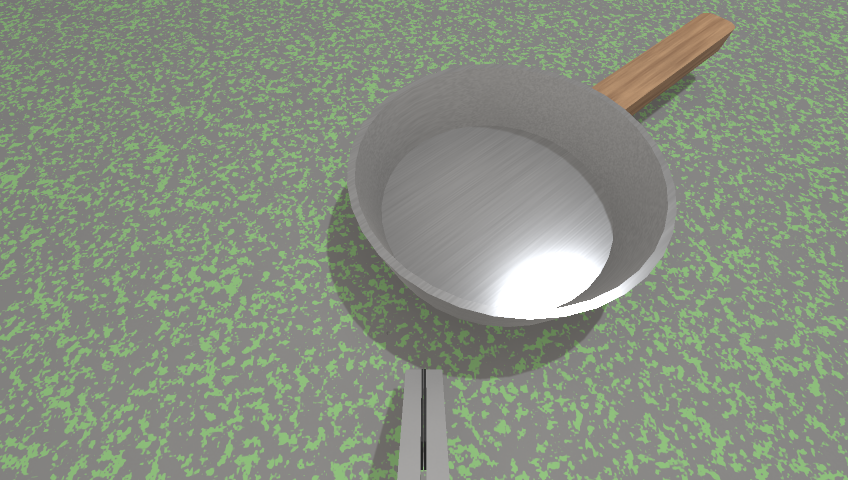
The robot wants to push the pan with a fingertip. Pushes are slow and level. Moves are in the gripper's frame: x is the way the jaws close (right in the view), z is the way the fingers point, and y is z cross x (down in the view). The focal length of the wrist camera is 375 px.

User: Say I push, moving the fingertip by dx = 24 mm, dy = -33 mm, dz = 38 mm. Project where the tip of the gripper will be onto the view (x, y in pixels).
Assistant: (474, 268)

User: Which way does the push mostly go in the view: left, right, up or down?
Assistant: up

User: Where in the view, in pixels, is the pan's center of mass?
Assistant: (512, 186)

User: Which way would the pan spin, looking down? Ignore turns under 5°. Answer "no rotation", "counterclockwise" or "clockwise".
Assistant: no rotation
